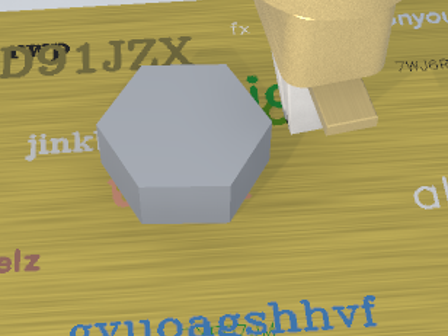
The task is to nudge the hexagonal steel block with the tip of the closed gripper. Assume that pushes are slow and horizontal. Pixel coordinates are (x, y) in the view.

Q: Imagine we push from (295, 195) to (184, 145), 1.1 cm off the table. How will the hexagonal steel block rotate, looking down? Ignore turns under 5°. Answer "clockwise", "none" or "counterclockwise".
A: none
